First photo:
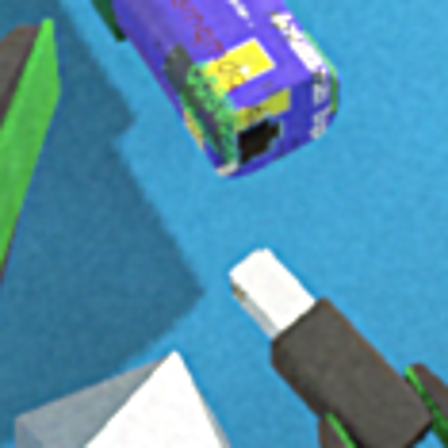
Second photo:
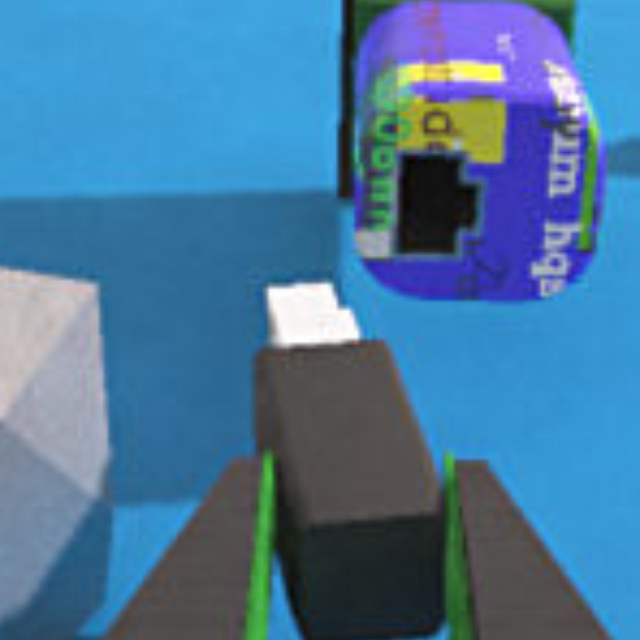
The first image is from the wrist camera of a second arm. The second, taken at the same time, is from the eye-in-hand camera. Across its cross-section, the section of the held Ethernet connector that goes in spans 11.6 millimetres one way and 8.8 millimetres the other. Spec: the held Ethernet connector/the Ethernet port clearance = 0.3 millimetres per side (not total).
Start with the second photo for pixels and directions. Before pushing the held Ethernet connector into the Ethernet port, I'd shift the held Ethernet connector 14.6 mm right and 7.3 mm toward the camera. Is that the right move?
Not yet. Tilt the held Ethernet connector's tail end 10° left and 6° toward the camera, pivoting on its tip. Then make that move, and push it straight in.
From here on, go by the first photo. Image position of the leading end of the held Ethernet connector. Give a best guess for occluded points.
(244, 272)
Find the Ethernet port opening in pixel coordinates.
(254, 141)
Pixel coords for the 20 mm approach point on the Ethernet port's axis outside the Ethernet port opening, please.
(307, 217)
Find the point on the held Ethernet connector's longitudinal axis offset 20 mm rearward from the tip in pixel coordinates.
(314, 348)
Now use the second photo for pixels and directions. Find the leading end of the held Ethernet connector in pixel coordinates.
(299, 331)
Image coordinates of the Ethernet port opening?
(428, 205)
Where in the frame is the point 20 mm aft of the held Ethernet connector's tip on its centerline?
(328, 430)
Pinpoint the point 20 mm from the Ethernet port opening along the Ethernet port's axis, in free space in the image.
(434, 269)
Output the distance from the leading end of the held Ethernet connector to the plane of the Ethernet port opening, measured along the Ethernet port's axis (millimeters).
20.1
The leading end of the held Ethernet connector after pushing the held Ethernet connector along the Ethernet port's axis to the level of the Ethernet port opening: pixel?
(304, 263)
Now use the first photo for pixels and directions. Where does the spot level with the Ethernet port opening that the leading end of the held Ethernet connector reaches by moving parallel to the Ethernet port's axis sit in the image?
(193, 194)
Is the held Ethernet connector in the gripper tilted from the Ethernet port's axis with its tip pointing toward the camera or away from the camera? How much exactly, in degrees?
8° toward
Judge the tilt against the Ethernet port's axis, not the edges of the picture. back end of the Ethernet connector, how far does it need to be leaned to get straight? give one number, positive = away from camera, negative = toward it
-8°
